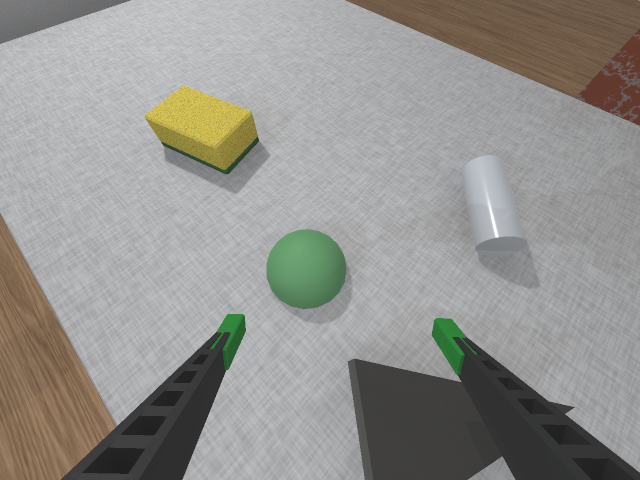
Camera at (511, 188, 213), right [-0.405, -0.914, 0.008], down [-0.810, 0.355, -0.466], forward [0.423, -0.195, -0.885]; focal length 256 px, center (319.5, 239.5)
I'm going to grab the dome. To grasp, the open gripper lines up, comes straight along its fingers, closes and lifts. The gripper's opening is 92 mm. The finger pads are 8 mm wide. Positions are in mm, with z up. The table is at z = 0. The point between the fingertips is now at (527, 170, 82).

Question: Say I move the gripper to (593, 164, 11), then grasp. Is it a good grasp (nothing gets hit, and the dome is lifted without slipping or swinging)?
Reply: Yes.
